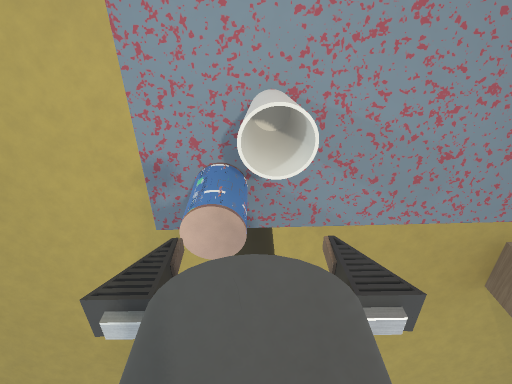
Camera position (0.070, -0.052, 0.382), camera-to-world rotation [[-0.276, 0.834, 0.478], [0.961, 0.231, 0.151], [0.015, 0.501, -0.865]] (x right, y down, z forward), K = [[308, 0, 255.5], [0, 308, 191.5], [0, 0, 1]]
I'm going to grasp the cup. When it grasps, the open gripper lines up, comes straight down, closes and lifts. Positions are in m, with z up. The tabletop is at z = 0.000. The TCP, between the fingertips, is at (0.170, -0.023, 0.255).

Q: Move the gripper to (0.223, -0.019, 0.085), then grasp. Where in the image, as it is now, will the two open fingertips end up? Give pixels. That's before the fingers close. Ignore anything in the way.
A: (208, 180) and (275, 179)

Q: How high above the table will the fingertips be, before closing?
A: 0.085 m

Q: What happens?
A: The fingers miss it, and close on air.
